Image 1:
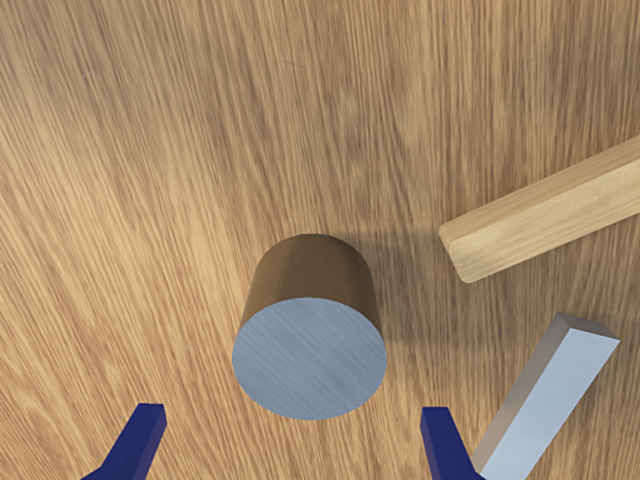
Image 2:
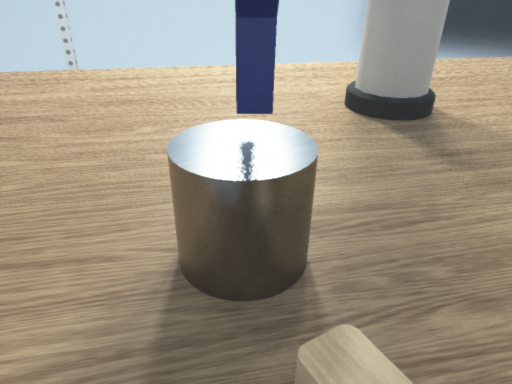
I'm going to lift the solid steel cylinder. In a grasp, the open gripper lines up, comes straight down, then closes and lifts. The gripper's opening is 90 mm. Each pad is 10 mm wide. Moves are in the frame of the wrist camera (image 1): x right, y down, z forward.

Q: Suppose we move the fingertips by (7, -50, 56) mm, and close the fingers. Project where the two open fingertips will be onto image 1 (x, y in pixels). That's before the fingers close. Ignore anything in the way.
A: (220, 263) and (410, 265)

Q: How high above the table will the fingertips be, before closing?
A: 19 mm

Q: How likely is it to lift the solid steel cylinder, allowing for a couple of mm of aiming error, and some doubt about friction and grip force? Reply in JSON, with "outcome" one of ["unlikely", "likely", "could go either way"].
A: {"outcome": "unlikely"}

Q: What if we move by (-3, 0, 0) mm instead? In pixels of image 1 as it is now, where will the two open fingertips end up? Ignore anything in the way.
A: (156, 414) and (411, 417)

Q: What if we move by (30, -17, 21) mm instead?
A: (258, 352) and (484, 354)
